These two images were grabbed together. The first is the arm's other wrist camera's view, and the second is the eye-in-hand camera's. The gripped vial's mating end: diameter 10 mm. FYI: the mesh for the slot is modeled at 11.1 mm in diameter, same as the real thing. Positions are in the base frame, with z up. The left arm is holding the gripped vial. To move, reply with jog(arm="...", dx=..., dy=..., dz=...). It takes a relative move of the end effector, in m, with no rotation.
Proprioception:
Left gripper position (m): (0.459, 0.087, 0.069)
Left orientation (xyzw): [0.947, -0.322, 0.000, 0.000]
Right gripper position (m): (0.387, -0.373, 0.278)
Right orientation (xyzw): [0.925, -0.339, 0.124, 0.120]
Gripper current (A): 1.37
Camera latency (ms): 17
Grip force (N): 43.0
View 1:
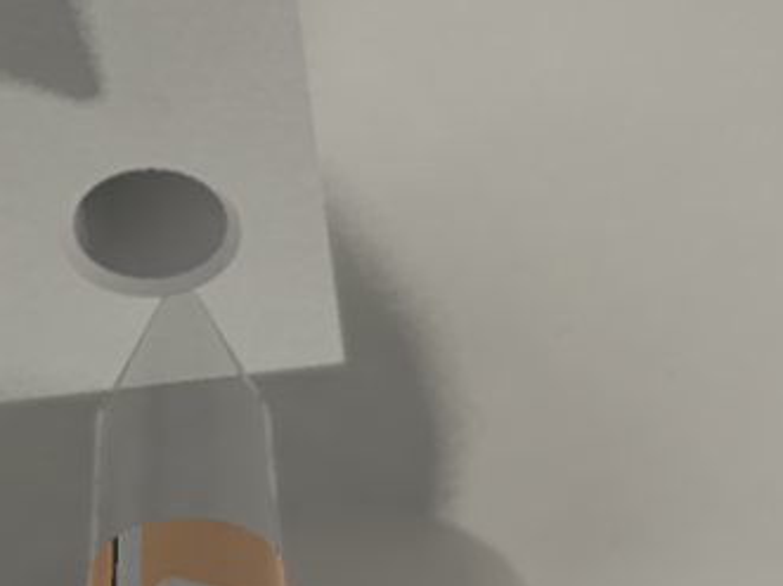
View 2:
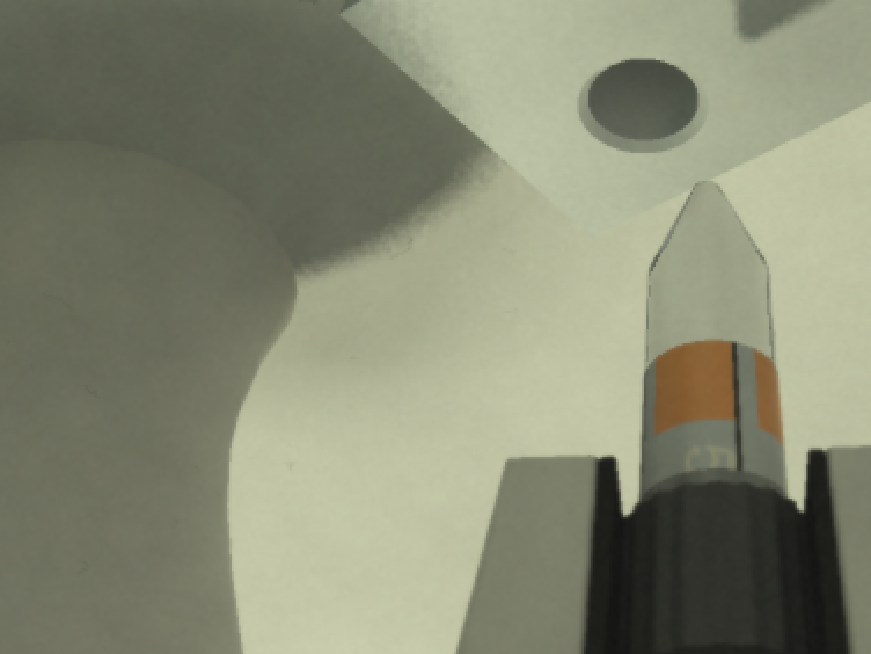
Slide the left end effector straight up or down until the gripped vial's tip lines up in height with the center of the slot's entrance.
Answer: jog(arm="left", dx=0.000, dy=0.000, dz=-0.011)
